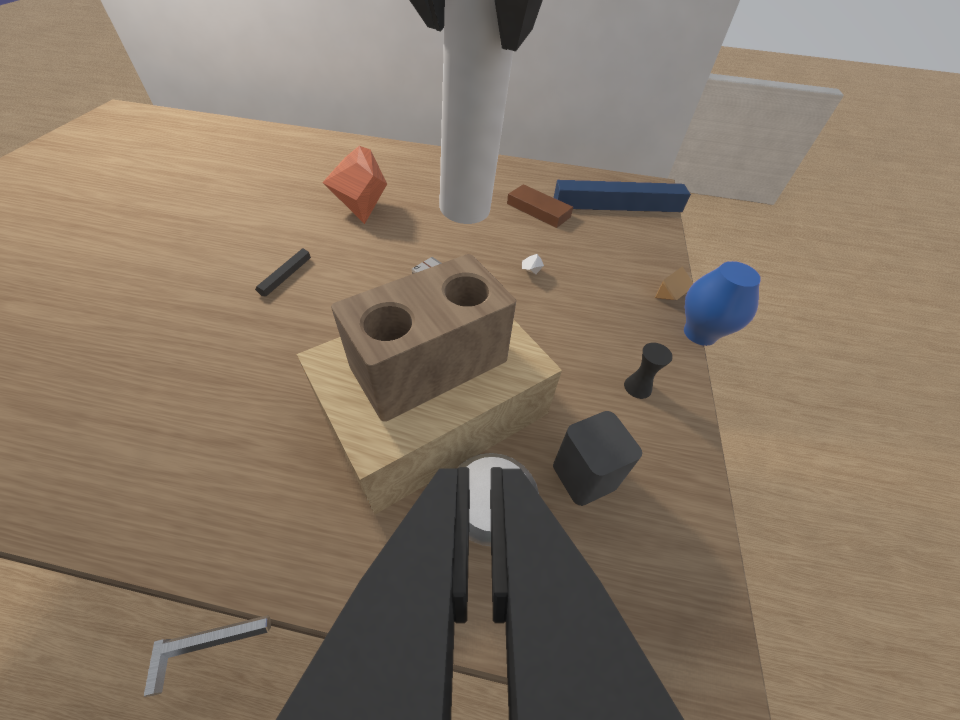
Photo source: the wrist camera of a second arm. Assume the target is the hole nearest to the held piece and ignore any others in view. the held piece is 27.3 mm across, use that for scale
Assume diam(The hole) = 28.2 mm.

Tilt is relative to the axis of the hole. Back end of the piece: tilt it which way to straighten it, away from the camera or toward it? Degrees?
Away from the camera, 6.1°

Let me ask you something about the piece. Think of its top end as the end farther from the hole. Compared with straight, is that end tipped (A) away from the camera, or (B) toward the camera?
B

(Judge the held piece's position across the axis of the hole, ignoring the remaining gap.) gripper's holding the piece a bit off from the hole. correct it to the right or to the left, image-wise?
to the right

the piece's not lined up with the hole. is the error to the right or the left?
to the left

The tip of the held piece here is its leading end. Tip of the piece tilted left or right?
Left

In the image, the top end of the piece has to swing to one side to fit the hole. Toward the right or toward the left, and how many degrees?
Toward the left, 3.1°

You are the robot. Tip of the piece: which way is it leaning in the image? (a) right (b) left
b

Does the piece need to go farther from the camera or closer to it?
Closer to the camera, by 4.3 mm.
